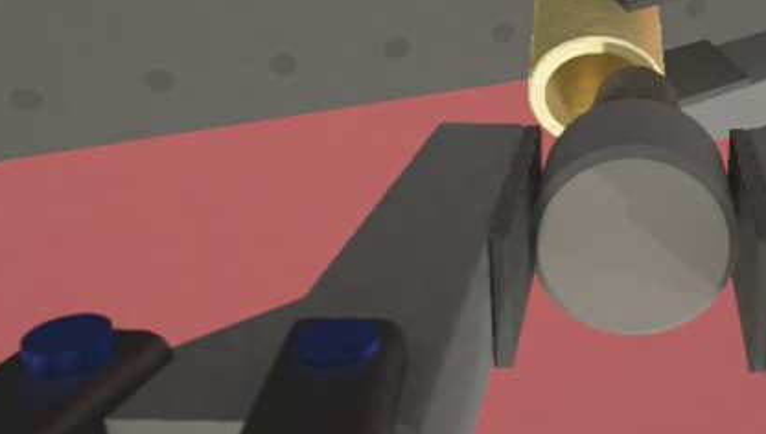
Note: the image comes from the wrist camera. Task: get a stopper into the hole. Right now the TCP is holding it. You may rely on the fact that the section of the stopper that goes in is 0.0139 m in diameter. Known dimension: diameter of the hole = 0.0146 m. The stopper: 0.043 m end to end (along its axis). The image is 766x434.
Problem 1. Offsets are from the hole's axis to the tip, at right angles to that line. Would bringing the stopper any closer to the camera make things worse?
Yes

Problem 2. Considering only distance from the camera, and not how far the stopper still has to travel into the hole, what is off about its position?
It is too close to the camera

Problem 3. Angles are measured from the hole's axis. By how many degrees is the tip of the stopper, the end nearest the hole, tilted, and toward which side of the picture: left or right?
2° to the right

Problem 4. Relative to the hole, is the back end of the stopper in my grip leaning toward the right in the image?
No

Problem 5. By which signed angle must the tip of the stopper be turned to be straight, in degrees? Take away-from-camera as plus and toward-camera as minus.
-20°

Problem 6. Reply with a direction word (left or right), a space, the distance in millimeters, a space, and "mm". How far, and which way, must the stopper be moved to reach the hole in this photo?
left 5 mm

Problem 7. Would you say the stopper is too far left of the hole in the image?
No

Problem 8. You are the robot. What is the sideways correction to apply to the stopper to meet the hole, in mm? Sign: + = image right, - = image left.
-5 mm
